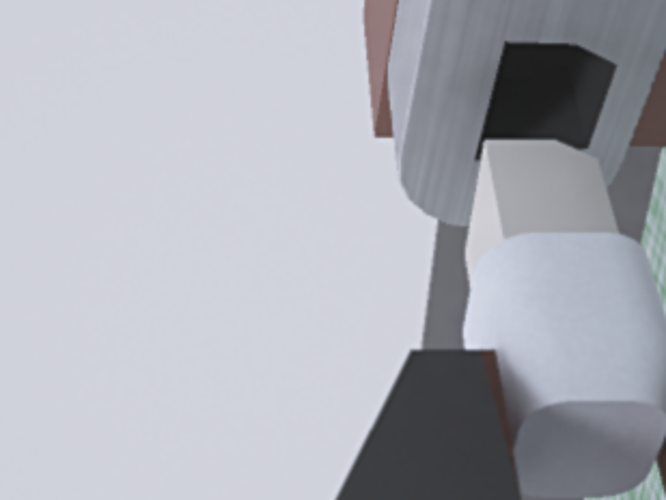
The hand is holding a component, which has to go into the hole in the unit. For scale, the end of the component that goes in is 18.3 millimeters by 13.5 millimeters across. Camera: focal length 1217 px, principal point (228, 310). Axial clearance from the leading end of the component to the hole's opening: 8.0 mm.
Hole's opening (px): (545, 106)
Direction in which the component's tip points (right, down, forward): [0.02, -0.74, 0.68]
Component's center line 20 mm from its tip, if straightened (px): (556, 326)
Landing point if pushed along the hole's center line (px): (520, 152)
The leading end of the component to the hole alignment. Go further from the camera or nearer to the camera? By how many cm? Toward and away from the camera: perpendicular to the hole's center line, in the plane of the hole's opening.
Nearer, 0.7 cm
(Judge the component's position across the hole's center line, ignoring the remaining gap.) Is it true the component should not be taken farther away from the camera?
Yes
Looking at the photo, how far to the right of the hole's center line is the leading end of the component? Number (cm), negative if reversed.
-0.4
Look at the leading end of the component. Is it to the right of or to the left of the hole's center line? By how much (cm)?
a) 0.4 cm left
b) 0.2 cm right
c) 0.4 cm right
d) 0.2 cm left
a
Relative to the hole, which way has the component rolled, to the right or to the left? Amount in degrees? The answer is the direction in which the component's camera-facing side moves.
Left, 3 degrees
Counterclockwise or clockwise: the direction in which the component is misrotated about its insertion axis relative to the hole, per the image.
counterclockwise
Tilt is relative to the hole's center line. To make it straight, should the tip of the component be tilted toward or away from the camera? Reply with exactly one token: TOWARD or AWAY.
TOWARD
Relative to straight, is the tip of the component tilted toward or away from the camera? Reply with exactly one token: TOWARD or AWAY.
AWAY
